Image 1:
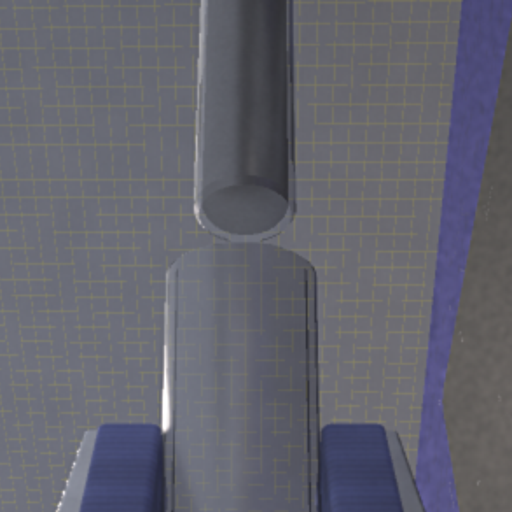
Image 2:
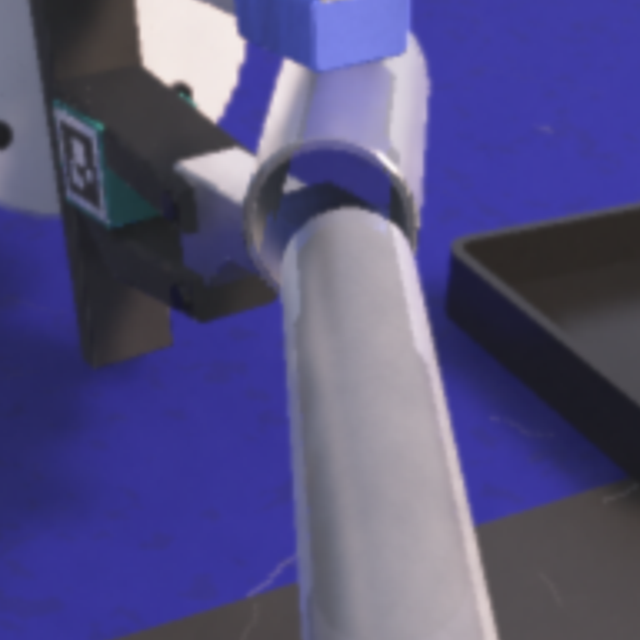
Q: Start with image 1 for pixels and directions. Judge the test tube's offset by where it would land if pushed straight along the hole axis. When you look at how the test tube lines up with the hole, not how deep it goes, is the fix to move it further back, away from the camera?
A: No

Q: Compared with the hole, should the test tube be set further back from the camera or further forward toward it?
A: Further forward

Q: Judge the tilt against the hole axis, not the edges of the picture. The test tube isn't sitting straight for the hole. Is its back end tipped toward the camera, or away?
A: Away

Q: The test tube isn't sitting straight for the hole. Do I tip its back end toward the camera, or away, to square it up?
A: Toward

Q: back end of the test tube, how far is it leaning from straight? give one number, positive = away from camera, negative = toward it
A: +7°
